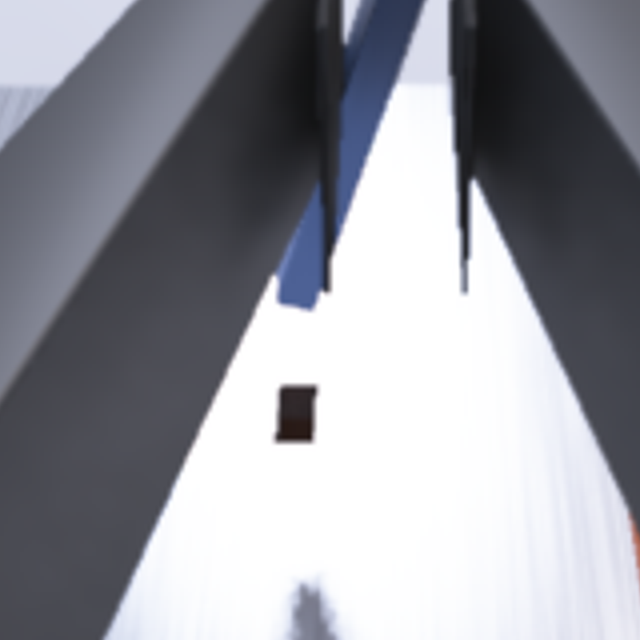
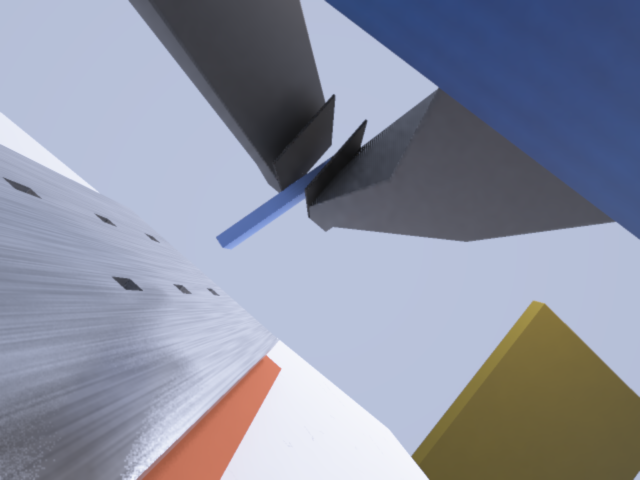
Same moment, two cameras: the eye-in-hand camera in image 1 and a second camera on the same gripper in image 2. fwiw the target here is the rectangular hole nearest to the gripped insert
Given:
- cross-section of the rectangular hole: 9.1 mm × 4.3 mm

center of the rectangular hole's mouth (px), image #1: [296, 412]
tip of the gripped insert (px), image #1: [296, 277]
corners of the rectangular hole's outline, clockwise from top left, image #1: [277, 381], [320, 381], [316, 445], [271, 445]
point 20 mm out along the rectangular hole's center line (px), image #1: [291, 249]
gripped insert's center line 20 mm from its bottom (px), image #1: [351, 116]
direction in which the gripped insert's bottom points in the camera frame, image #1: [-0.27, 0.82, 0.51]
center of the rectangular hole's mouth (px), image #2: [182, 289]
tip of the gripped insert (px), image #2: [223, 243]
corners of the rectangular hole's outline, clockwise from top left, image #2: [172, 283], [182, 285], [192, 294], [183, 293]
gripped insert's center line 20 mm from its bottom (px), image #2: [277, 205]
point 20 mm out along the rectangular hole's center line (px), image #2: [227, 239]
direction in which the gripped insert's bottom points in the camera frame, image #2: [-0.82, 0.56, 0.05]
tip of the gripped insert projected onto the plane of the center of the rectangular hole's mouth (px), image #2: [182, 290]
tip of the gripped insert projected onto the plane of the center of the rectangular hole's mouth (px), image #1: [301, 427]
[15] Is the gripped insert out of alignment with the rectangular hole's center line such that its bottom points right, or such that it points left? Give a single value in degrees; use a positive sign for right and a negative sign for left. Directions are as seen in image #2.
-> -14
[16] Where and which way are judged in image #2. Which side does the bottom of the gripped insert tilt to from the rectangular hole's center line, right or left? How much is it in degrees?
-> 14 degrees left
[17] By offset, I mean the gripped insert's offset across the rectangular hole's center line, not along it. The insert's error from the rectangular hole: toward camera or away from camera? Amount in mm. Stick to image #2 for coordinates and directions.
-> Toward camera, 2.2 mm.
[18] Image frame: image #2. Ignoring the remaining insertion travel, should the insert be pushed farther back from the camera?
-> Yes.
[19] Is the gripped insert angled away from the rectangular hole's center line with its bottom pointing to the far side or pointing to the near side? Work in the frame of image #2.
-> far side
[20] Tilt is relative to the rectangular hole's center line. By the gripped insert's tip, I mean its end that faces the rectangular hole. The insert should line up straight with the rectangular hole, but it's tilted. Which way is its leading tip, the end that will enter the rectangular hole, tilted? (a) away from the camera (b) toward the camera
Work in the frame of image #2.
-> a
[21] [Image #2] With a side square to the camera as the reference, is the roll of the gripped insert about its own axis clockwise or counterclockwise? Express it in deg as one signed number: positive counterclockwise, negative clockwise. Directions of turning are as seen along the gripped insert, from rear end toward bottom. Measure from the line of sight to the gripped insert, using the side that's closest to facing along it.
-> -13
